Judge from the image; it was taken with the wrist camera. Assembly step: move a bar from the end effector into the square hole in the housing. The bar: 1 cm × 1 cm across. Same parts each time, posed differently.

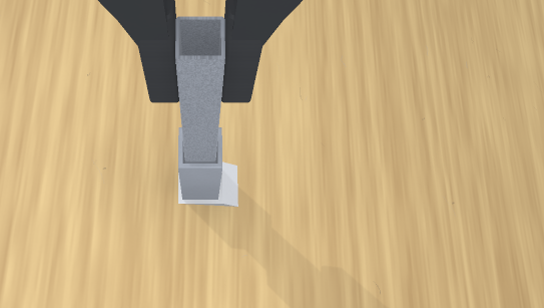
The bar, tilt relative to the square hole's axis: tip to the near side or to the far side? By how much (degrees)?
0°

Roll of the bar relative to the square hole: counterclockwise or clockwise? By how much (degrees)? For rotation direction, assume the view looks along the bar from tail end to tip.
0°

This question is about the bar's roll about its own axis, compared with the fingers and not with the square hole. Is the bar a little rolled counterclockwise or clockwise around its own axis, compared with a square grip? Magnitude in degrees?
0°
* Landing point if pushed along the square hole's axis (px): (200, 146)
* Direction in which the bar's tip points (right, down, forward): [0.00, 0.29, 0.96]
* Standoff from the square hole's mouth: 0.2 mm

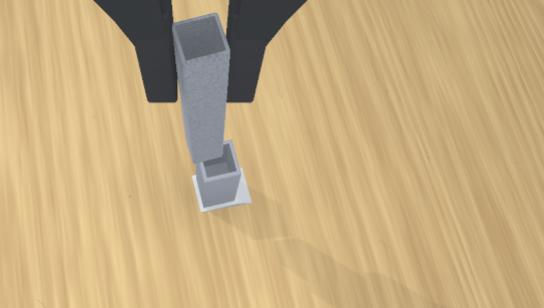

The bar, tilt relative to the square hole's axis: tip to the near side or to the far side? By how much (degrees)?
0°

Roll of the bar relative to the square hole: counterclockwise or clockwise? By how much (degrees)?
Counterclockwise, 2°

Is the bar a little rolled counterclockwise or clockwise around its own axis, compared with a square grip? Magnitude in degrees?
Counterclockwise, 16°
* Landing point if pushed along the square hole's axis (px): (203, 170)
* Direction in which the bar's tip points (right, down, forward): [0.02, 0.28, 0.96]
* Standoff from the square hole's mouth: 23.3 mm

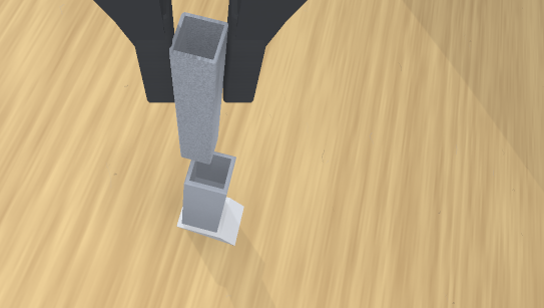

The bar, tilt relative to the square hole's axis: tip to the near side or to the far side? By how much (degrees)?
Far side, 8°

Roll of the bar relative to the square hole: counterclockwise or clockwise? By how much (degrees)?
Clockwise, 1°

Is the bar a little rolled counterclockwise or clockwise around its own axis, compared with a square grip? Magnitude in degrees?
Clockwise, 16°
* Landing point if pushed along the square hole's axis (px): (198, 152)
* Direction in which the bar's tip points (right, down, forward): [0.00, 0.29, 0.96]
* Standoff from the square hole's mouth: 4.0 mm

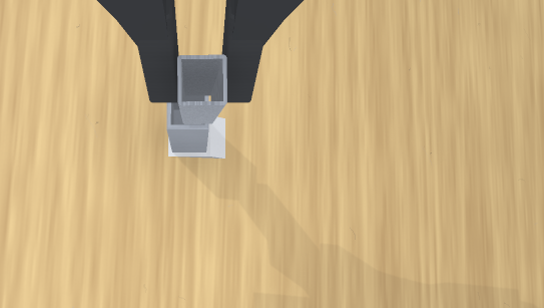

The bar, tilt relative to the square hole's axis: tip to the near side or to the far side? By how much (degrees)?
Far side, 12°

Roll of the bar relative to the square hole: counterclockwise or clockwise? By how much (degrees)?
Counterclockwise, 1°

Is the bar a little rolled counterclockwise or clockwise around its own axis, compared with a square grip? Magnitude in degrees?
Counterclockwise, 1°
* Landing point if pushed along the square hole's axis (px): (197, 113)
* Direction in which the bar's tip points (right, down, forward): [-0.02, -0.08, 1.00]
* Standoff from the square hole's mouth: 4.8 mm

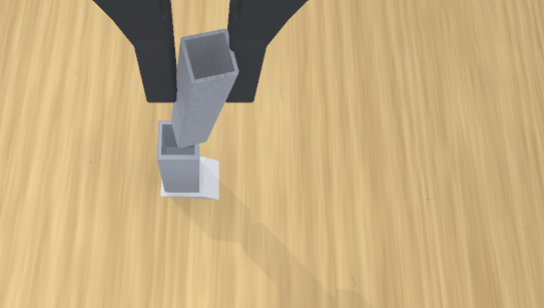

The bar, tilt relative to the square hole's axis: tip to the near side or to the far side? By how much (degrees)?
Far side, 11°

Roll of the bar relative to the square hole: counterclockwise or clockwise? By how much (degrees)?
Counterclockwise, 16°

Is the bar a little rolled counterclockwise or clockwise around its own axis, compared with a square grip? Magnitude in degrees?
Counterclockwise, 15°
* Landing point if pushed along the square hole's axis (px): (189, 139)
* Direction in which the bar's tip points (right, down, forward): [-0.09, 0.13, 0.99]
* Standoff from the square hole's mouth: 7.4 mm

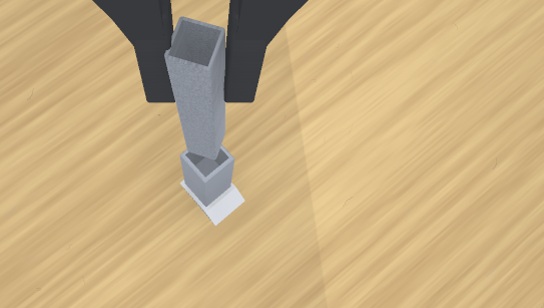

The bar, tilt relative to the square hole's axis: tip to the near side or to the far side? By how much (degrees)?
Far side, 2°

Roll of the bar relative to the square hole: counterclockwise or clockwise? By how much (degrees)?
Counterclockwise, 30°

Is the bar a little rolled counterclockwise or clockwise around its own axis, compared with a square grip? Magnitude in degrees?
Clockwise, 19°
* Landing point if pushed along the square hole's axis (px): (206, 160)
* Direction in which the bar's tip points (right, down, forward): [0.05, 0.24, 0.97]
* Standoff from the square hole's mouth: 18.1 mm

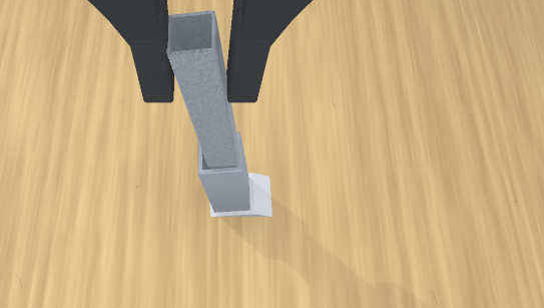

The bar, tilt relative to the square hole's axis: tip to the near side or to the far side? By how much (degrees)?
Far side, 2°

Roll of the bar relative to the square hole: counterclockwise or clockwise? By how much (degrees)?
Clockwise, 1°

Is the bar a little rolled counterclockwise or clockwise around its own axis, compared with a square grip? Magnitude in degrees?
0°
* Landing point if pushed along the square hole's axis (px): (223, 153)
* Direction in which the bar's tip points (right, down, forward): [0.15, 0.33, 0.93]
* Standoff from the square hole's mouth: 1.6 mm

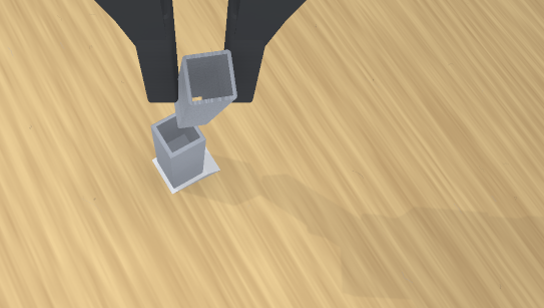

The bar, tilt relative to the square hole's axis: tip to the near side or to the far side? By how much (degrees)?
Far side, 19°

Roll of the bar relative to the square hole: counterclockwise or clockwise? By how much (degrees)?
Clockwise, 21°

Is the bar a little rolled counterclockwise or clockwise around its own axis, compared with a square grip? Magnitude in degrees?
Counterclockwise, 9°
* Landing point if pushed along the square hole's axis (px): (190, 125)
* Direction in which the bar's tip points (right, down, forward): [-0.09, -0.06, 0.99]
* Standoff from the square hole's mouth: 11.4 mm
